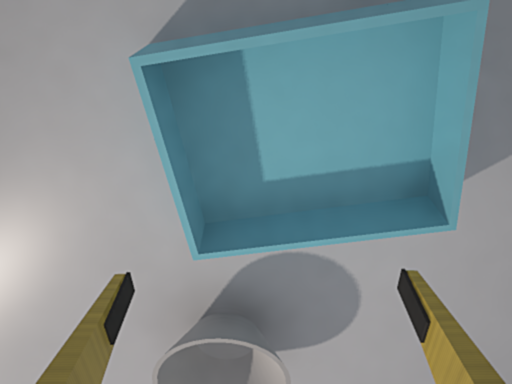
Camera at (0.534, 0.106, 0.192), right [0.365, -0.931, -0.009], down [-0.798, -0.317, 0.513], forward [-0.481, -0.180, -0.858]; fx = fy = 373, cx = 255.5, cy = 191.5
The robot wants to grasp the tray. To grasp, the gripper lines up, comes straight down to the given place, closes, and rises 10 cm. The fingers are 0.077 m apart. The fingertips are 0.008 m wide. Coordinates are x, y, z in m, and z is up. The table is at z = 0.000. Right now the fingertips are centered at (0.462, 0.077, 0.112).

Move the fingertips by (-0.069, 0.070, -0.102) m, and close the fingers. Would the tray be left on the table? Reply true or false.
true

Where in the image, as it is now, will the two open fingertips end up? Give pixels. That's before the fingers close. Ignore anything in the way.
(41, 202) and (172, 200)
